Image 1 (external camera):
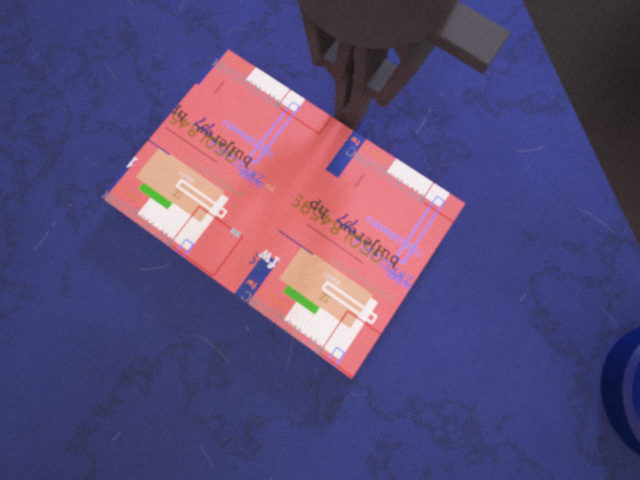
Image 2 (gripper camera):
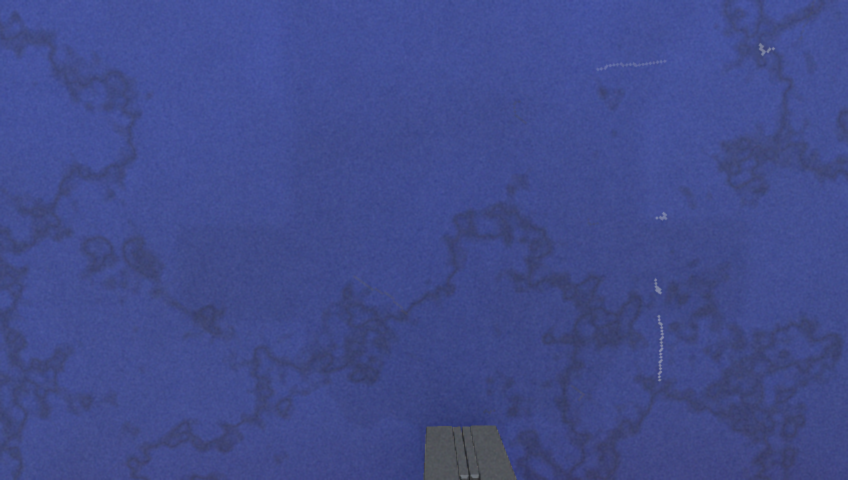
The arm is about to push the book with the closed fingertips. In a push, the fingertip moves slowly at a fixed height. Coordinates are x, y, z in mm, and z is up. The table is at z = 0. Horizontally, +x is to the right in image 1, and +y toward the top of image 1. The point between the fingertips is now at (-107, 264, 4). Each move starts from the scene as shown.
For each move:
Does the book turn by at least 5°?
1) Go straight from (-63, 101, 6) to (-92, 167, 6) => Yes
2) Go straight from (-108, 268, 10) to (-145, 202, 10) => No
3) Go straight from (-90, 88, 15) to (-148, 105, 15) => Yes
